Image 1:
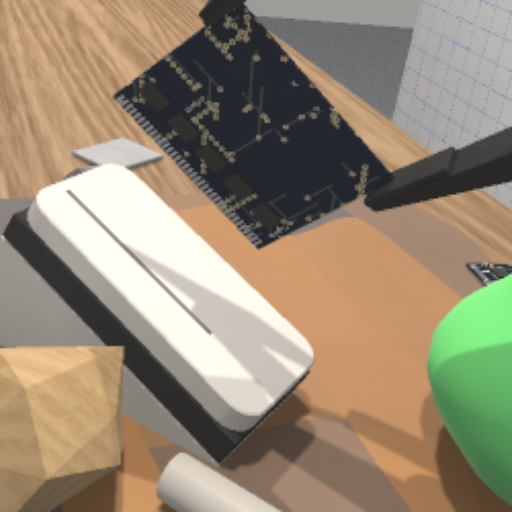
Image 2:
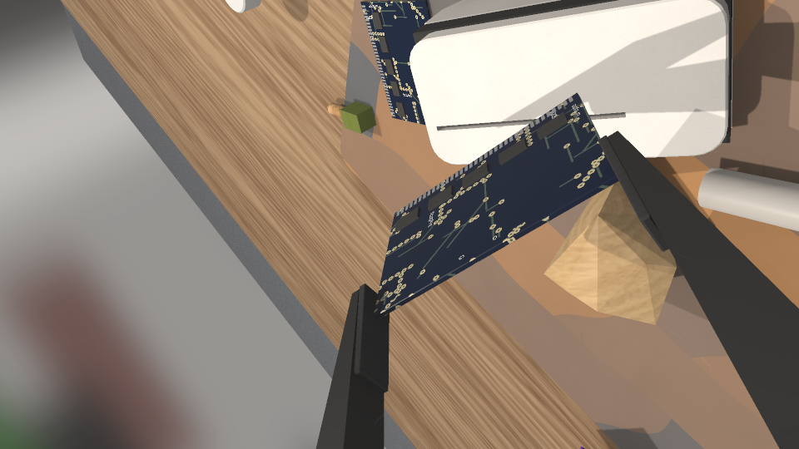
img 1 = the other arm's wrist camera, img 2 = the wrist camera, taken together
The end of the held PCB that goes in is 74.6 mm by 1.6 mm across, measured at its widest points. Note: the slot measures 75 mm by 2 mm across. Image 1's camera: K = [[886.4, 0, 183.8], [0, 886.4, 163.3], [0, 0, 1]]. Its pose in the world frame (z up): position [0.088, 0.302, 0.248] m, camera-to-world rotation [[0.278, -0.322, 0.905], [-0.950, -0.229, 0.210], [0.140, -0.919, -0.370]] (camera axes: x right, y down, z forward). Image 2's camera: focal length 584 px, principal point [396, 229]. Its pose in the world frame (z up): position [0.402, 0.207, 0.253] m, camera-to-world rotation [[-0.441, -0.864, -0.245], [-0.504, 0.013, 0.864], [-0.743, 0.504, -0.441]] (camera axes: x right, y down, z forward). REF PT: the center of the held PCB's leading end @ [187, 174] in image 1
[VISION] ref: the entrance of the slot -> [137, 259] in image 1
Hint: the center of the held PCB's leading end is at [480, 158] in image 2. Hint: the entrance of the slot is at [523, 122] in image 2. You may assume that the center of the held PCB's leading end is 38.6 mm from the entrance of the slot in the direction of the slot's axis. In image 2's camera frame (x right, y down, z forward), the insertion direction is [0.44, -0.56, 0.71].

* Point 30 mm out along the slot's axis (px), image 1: [174, 201]
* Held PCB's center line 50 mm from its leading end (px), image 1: [299, 105]
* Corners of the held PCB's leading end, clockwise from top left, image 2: [397, 210], [572, 95], [575, 99], [400, 213]
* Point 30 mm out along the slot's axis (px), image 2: [499, 159]
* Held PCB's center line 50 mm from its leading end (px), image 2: [484, 238]
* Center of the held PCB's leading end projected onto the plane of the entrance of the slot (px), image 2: [513, 111]
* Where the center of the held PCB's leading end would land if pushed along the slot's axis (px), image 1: [139, 249]
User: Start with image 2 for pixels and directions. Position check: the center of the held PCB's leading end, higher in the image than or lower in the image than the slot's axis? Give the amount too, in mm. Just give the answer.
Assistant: Higher, 3.7 mm
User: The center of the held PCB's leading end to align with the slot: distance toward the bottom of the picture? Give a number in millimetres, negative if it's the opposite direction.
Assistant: 3.7
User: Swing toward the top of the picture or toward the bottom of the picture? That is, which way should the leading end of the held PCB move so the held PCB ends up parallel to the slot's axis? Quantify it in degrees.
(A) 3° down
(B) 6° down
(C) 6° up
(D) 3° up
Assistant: C
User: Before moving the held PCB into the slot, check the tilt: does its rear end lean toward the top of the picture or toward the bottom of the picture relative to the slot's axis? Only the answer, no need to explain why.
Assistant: Up
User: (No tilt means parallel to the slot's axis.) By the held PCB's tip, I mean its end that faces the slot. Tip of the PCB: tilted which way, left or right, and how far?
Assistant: 20° to the left
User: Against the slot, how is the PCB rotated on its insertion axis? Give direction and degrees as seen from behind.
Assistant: Anticlockwise 24°
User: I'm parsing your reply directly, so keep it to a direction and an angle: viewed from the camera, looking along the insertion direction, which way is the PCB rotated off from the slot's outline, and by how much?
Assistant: counterclockwise 24°
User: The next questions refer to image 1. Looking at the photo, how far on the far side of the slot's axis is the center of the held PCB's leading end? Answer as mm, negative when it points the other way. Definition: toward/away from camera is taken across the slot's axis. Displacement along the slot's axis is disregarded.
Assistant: 5.5
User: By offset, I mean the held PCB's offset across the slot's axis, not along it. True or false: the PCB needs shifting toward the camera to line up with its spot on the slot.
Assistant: True
